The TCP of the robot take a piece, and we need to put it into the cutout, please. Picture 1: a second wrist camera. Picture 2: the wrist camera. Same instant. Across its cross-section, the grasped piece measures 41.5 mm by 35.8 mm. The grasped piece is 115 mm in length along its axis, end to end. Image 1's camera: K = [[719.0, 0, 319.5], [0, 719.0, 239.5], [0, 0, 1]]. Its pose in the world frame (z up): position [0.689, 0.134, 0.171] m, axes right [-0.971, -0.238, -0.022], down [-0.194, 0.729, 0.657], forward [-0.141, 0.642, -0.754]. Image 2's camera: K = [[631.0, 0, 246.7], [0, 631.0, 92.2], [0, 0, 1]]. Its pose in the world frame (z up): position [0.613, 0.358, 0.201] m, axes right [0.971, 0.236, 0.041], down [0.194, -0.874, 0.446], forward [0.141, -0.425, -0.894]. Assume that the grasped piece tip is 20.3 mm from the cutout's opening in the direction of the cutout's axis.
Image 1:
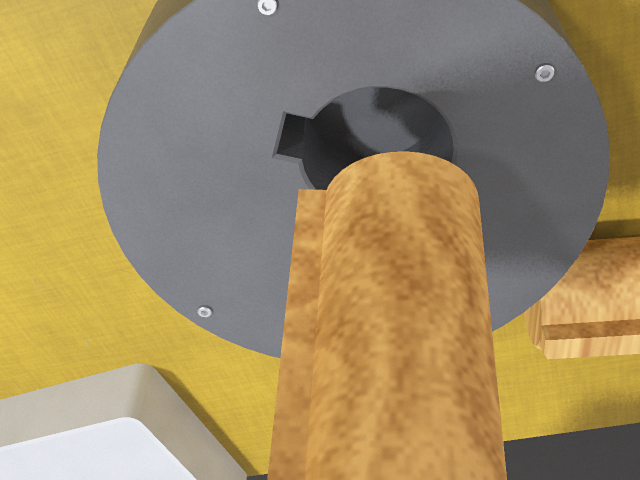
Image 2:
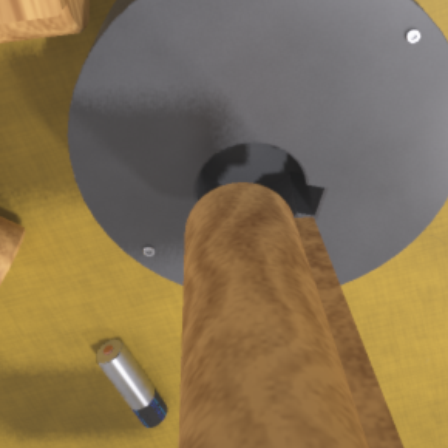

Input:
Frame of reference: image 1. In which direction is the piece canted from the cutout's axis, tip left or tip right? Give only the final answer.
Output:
right

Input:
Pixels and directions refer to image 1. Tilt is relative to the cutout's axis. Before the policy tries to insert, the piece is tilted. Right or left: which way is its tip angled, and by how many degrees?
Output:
Right, 4 degrees

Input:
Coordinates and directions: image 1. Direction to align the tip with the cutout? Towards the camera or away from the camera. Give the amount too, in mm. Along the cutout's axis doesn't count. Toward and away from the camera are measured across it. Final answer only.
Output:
away, 1 mm

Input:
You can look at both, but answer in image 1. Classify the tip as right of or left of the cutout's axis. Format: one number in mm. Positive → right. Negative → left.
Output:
5

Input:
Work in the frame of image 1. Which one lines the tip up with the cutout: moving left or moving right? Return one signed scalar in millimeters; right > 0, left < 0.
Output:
-5

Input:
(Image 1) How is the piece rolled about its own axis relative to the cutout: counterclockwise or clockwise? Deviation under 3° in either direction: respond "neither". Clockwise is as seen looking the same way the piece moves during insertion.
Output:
counterclockwise

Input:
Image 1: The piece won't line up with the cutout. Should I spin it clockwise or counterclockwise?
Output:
Spin it 14° clockwise.

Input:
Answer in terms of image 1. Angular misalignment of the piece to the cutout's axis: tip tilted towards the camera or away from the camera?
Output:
towards

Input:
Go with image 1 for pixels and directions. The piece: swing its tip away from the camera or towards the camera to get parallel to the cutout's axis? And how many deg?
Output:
away, 10°
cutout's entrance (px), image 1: [377, 157]
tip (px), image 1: [400, 202]
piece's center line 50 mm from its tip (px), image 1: [402, 399]
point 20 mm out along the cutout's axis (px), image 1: [380, 205]
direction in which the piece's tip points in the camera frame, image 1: [0.06, -0.78, 0.62]
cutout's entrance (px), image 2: [251, 191]
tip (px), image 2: [240, 231]
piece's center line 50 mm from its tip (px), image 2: [254, 330]
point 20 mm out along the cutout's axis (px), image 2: [254, 228]
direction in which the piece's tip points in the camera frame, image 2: [-0.08, -0.27, 0.96]
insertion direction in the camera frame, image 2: [-0.04, -0.45, 0.89]
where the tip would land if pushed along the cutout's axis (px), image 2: [238, 194]
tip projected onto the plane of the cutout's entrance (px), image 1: [395, 153]
